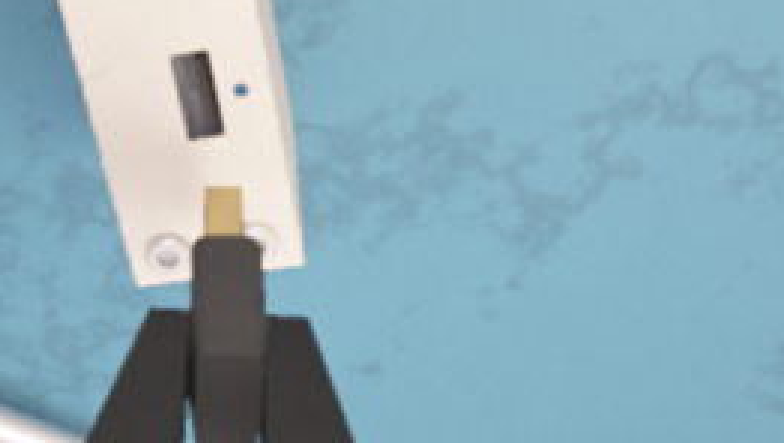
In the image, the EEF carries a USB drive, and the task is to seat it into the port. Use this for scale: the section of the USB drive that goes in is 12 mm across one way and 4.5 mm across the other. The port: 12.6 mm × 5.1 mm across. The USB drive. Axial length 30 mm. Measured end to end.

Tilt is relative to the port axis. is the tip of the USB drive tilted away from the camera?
no
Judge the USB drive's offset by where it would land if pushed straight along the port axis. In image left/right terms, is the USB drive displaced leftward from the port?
No
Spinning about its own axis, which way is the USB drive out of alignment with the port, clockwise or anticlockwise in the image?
It's out clockwise.
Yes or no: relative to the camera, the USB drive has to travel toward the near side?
Yes
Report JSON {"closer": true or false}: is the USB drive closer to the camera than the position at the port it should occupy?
{"closer": false}
